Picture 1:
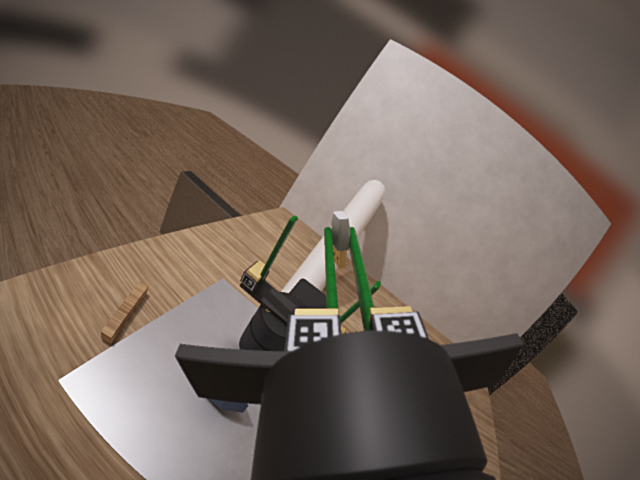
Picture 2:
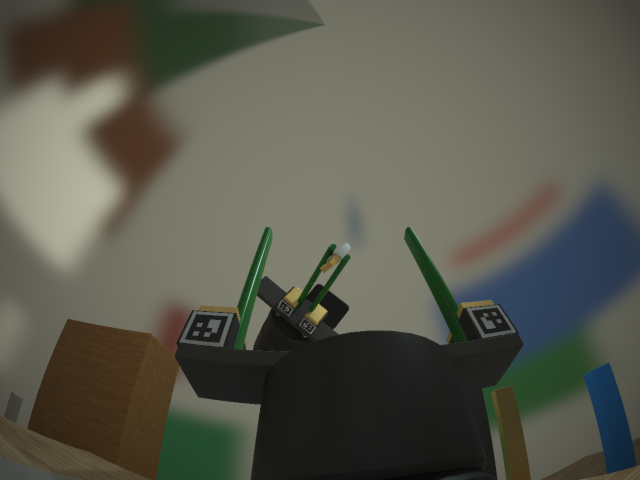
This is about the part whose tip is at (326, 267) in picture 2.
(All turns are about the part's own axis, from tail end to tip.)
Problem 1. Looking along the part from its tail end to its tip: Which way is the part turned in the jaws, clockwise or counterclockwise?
counterclockwise

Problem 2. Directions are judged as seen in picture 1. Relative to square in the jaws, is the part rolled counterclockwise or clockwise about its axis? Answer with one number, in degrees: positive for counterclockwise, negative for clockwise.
15.8

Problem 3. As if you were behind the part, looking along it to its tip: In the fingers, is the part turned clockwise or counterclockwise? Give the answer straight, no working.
counterclockwise
